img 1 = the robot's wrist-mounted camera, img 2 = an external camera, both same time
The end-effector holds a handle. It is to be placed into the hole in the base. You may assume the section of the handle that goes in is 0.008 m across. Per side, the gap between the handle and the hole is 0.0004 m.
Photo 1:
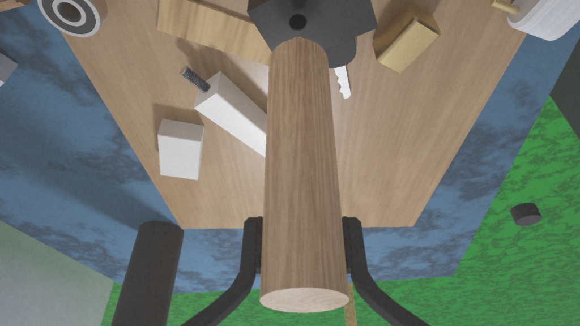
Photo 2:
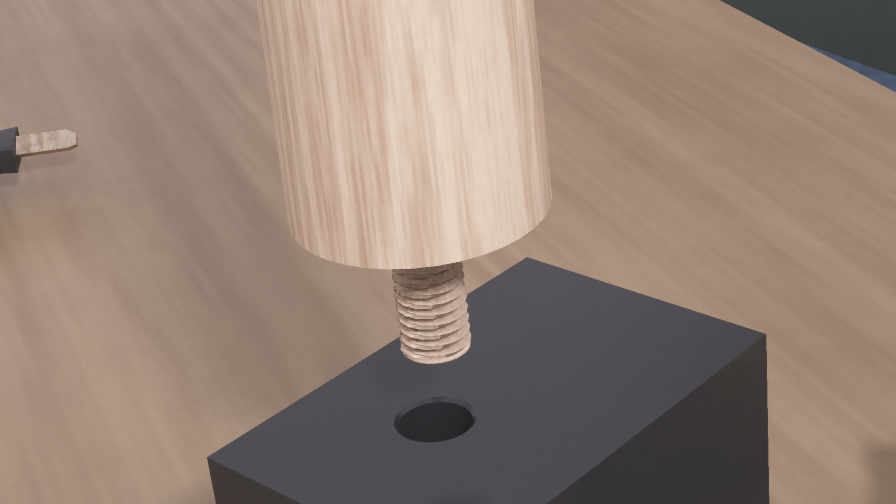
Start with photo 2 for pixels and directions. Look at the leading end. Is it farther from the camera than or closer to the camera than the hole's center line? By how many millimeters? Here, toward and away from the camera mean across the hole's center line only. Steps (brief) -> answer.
Photo 2: leading end at (436, 347), hole at (435, 419)
Photo 1: leading end at (297, 43), hole at (298, 22)
Let g be the gap along the axis, d the offset away from photo 2's camera, and s the offset to the right in photo 2
s ≈ 1.1 mm
In photo 2 it looks 7.9 mm out along the axis: 0.84 g + 0.54 d = 7.9
In photo 1 it looks 9.6 mm out along the axis: 0.51 g - 0.81 d + 0.29 s = 9.6
Solving: g = 11.9 mm, d = -3.9 mm
=> closer, 3.9 mm
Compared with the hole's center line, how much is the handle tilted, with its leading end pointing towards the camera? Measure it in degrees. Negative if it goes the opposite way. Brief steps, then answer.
If it were straight, the handle would be seen about 60° from end-on
It's seen about 60° from end-on
Its back end leans 60 - 60 = 0°
=> 0
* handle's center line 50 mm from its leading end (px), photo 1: (299, 113)
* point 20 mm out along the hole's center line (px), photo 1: (298, 45)
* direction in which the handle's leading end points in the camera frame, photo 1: [0.00, -0.80, 0.60]
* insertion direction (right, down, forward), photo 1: [0.00, -0.80, 0.60]
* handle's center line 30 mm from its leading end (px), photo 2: (406, 96)
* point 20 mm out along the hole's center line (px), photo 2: (416, 267)
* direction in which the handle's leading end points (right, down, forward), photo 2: [0.10, 0.88, 0.46]
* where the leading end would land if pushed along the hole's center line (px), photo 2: (447, 436)
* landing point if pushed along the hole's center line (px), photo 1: (297, 29)
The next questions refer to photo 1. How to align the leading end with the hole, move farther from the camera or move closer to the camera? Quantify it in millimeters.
closer, 4.2 mm
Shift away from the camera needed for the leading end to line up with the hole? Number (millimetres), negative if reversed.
-4.2
